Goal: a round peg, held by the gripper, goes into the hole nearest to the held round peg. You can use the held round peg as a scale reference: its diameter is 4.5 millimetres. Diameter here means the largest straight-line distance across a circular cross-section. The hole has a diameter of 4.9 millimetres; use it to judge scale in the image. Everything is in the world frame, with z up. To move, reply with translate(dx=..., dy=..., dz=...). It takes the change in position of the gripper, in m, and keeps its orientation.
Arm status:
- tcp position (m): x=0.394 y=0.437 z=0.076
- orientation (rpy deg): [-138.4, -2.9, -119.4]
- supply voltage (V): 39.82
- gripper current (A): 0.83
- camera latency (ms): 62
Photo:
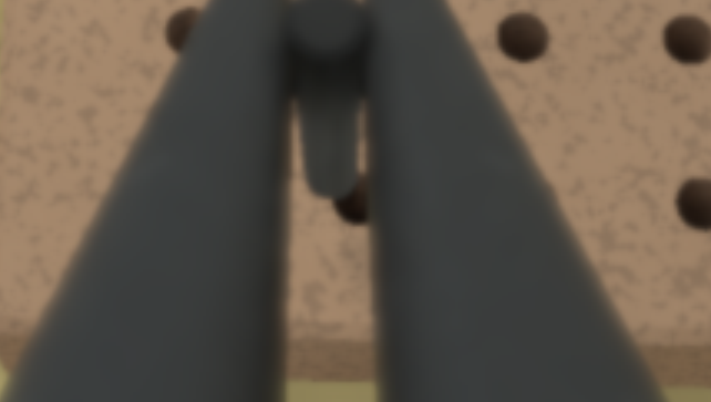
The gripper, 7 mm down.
translate(dx=0.000, dy=0.000, dz=-0.007)
